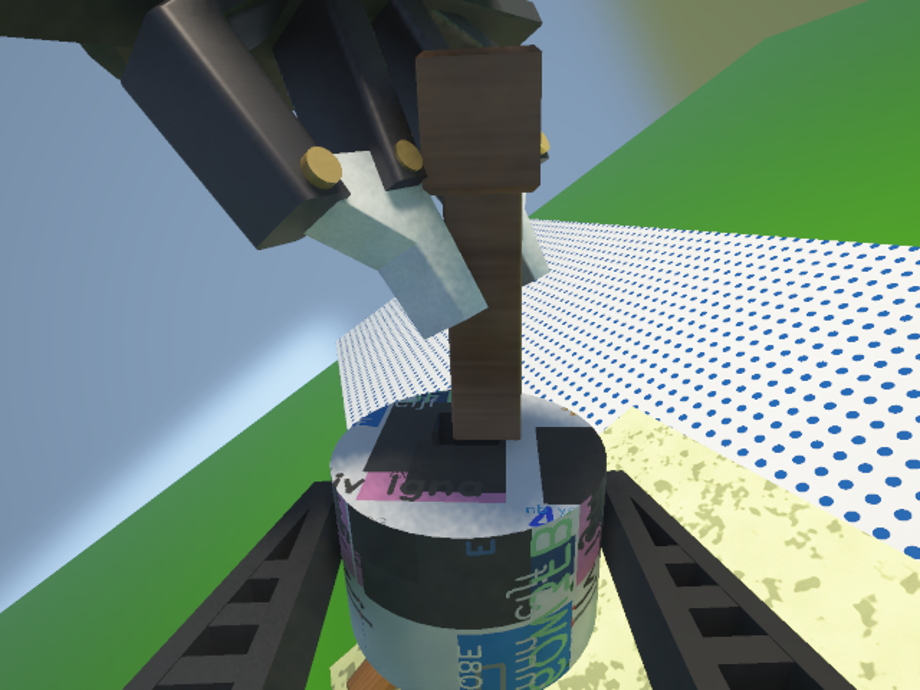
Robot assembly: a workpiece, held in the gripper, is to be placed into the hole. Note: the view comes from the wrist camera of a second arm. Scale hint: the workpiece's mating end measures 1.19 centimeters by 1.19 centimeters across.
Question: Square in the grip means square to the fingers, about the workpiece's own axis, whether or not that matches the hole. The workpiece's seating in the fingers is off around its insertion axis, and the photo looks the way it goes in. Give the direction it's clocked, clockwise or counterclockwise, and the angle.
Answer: counterclockwise, 30°

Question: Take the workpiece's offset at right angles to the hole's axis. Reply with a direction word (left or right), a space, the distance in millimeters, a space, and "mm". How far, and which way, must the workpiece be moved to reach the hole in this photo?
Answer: left 4 mm

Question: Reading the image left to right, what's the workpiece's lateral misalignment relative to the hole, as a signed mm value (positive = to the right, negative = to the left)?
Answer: +4 mm

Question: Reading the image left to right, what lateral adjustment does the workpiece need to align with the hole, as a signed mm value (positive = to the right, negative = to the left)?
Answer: -4 mm
